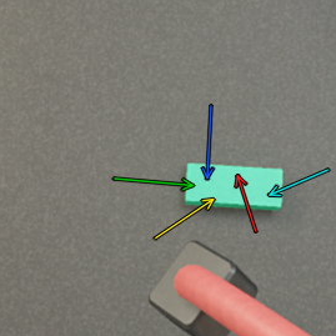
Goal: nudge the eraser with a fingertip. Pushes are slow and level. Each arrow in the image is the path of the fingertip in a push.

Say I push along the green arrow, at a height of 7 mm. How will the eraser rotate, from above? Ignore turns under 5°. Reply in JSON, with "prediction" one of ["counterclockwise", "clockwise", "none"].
{"prediction": "none"}
